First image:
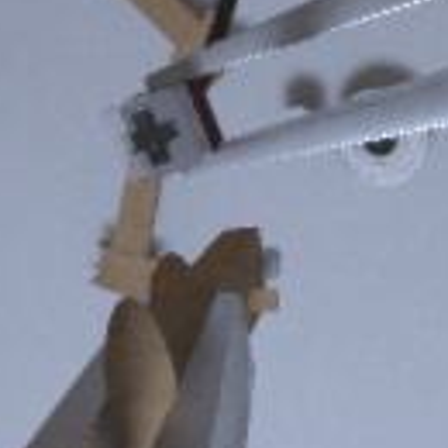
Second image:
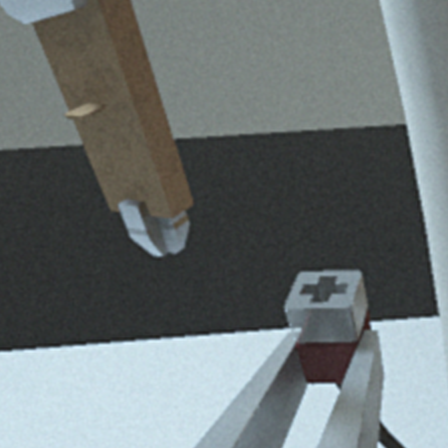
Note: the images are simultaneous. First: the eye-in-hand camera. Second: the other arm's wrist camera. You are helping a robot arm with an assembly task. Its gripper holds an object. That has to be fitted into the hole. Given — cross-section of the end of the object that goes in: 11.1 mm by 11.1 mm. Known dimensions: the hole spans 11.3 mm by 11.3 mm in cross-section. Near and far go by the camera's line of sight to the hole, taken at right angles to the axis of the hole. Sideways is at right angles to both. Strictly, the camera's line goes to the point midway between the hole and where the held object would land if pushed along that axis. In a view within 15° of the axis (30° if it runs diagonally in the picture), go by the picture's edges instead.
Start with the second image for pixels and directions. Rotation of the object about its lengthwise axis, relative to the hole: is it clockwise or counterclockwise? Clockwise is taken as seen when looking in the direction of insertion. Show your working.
Across its tip, its midline runs from (158, 255) to (176, 241)
Matched to the hole, that would run from (161, 255) to (173, 241)
So it's rolled about 16° clockwise
Final answer: clockwise
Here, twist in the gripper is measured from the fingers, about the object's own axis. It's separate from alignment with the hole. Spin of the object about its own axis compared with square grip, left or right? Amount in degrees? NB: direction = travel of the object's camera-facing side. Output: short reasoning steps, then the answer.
Across its tip, its midline runs from (158, 255) to (176, 241)
Square in the fingers, that would run from (158, 255) to (176, 241)
So it's rolled about 0°
Final answer: 0 degrees
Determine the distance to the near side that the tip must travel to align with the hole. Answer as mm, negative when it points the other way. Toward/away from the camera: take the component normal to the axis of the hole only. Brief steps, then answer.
The second image: tip at (167, 248), hole at (324, 289)
The first image: tip at (256, 252), hole at (151, 138)
Let g be the gap along the axis, d the offset away from the second image's camera, and s the offset to the right in the second image
s ≈ -29.0 mm
In the second image it looks 14.3 mm out along the axis: 0.84 g + 0.53 d + 0.06 s = 14.3
In the first image it looks -2.4 mm out along the axis: 0.31 g + 0.94 d + 0.15 s = -2.4
Solving: g = 22.5 mm, d = -5.3 mm
Final answer: -5.3
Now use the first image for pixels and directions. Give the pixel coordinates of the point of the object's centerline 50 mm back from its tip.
(191, 344)
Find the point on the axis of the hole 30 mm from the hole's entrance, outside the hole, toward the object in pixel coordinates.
(109, 168)
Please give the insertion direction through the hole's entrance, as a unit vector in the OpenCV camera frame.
[-0.01, -0.32, 0.95]
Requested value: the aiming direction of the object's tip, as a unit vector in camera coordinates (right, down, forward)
[0.01, -0.31, 0.95]
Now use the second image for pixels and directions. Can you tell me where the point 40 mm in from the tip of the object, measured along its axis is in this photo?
(90, 38)
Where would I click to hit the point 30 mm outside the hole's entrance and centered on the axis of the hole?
(296, 172)
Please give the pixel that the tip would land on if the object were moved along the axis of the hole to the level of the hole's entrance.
(201, 333)
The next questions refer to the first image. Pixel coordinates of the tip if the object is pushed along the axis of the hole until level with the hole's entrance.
(273, 223)
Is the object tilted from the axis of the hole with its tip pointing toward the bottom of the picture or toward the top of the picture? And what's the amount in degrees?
0 degrees
